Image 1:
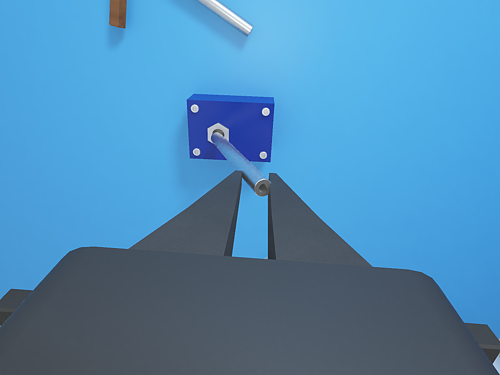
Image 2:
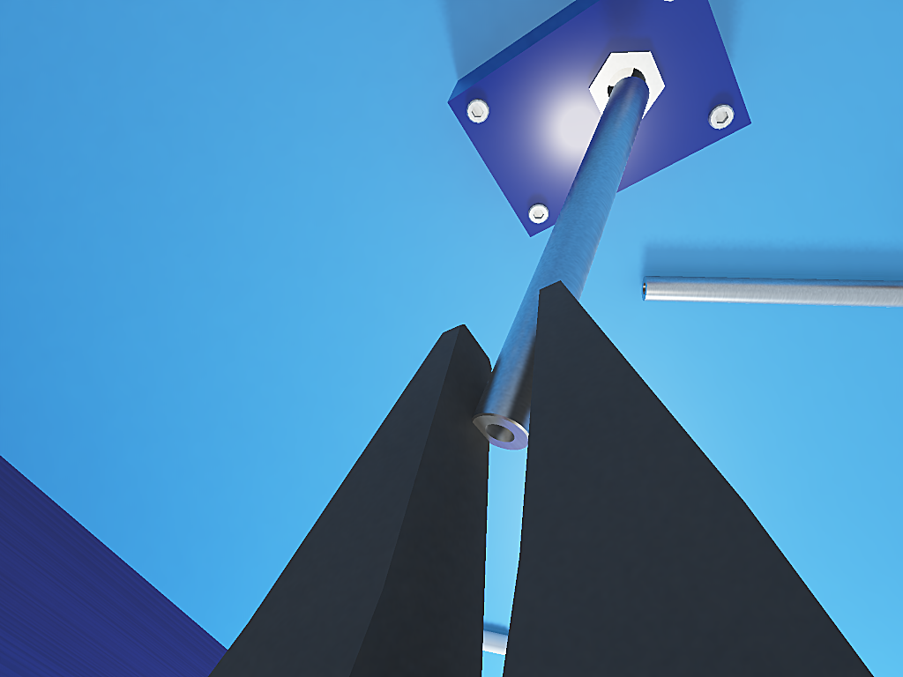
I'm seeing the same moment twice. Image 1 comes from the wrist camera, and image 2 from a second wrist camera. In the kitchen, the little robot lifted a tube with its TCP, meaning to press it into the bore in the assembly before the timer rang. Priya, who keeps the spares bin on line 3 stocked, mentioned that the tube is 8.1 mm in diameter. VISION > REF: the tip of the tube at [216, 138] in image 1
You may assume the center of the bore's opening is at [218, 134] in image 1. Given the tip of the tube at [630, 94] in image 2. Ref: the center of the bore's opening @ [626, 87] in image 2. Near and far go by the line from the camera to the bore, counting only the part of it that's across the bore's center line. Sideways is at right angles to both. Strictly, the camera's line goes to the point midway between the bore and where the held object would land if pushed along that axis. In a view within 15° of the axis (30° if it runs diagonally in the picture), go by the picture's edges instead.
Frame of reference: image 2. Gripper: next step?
Tilt the tube's tail end 21 degrees to the right and 3 degrees nearer to the camera, pivoting on its tip. Then slide it straight in.
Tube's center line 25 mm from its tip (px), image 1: [225, 147]
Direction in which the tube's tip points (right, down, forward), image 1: [-0.31, -0.37, 0.87]
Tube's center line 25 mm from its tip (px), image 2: [606, 156]
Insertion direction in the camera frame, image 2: [0.12, -0.59, 0.80]
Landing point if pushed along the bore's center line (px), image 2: [626, 87]
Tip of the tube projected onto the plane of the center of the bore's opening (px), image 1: [218, 135]
